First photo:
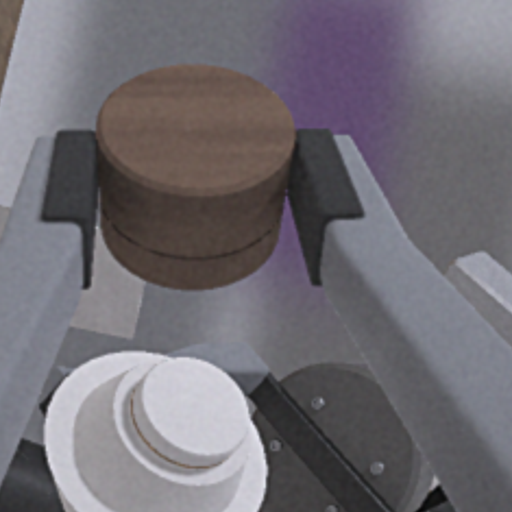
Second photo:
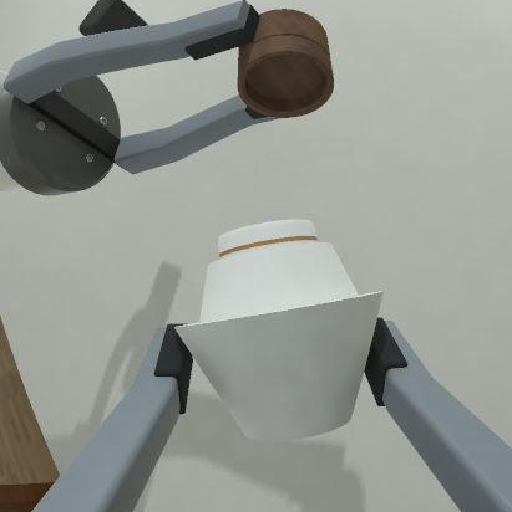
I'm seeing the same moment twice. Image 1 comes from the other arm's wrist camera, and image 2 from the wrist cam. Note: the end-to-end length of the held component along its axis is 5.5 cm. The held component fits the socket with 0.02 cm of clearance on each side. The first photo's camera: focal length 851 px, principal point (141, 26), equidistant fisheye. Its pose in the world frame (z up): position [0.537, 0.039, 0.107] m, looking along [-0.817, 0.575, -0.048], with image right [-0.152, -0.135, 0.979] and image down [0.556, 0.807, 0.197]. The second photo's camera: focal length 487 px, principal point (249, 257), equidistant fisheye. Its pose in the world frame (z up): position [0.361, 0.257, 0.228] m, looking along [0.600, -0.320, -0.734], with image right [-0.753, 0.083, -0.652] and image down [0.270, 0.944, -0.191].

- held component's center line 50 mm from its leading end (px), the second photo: (295, 407)
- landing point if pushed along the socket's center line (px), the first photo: (211, 247)
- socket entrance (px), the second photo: (285, 86)
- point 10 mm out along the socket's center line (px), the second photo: (287, 108)
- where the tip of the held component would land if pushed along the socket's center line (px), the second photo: (263, 87)

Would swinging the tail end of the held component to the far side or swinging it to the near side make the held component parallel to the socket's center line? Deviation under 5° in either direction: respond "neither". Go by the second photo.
near side
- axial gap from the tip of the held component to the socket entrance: 55.2 mm

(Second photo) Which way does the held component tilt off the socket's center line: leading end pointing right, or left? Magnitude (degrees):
left, 9°

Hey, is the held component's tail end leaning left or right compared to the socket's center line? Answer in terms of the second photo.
right
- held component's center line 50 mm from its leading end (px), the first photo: (121, 492)
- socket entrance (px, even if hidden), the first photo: (190, 220)

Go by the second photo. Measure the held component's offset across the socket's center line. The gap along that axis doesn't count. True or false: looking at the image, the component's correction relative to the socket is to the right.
True

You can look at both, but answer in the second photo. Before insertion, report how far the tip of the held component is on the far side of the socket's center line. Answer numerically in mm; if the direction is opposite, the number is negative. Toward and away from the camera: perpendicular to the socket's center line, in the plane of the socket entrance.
0.2
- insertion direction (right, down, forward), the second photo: [0.01, -0.91, 0.42]
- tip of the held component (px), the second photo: (265, 230)
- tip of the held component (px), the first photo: (196, 404)

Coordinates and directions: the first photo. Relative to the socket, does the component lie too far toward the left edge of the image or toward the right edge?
It lies too far toward the right edge.
